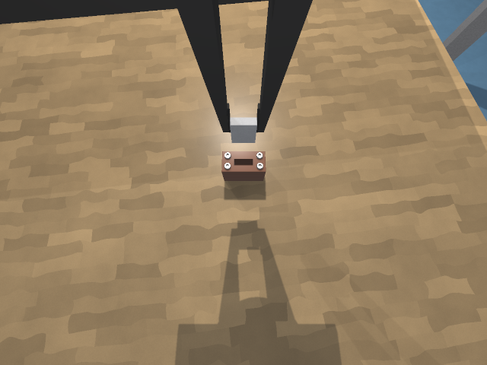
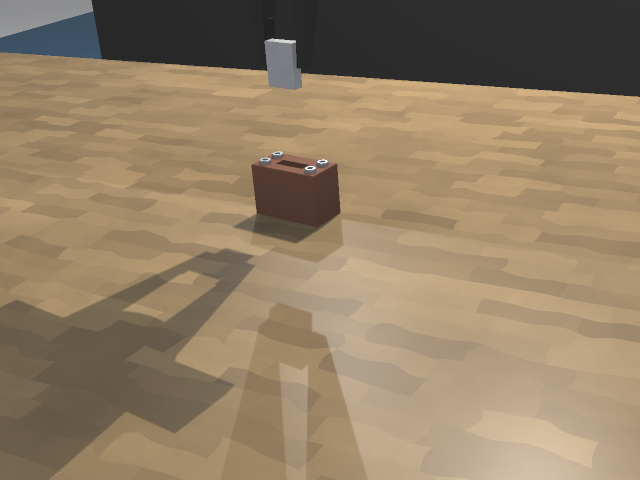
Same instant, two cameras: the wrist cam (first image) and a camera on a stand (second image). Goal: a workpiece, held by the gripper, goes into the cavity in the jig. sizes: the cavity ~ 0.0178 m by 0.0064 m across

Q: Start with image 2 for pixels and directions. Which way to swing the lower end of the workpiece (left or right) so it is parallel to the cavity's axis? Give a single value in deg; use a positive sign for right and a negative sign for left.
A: +0.1
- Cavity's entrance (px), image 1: (243, 162)
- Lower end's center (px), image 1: (243, 139)
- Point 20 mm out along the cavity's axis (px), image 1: (243, 152)
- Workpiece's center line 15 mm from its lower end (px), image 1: (243, 128)
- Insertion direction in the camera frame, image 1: [0.00, 0.30, 0.95]
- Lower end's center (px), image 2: (285, 86)
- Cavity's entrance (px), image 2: (292, 164)
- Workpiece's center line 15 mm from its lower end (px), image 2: (282, 57)
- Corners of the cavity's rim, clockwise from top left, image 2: (275, 163), (283, 159), (309, 164), (302, 168)
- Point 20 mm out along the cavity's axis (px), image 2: (289, 127)
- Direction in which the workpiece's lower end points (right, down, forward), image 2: [0.07, 0.90, 0.42]
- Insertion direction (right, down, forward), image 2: [0.07, 0.90, 0.42]
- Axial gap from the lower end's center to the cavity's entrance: 41.7 mm
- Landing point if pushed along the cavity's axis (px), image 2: (292, 164)
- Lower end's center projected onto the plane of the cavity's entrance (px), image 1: (243, 162)
